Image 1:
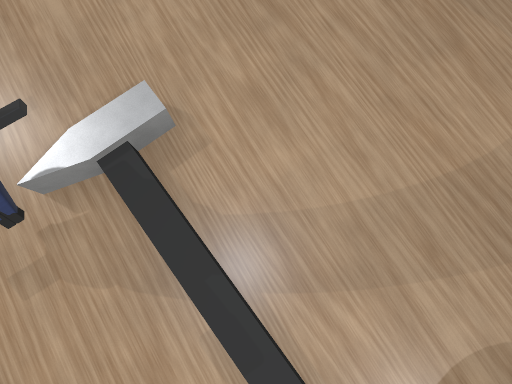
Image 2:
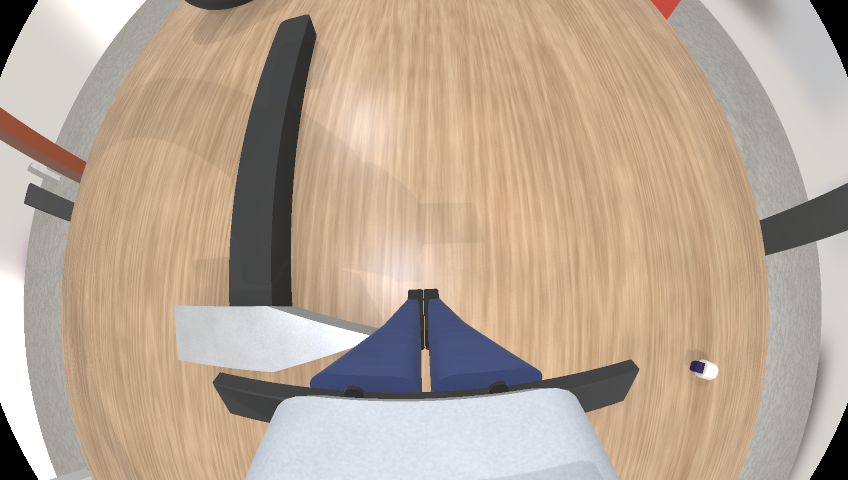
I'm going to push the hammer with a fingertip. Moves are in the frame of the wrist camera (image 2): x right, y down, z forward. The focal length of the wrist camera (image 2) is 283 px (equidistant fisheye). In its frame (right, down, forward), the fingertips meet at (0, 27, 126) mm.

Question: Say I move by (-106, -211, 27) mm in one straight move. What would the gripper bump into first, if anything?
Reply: Nothing

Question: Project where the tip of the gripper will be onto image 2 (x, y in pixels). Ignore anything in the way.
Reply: (290, 8)

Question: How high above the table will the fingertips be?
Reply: 35 mm

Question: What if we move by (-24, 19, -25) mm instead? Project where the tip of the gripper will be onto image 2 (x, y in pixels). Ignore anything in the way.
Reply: (362, 357)

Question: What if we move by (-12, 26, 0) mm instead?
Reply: (397, 351)

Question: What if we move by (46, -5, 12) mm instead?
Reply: (512, 281)
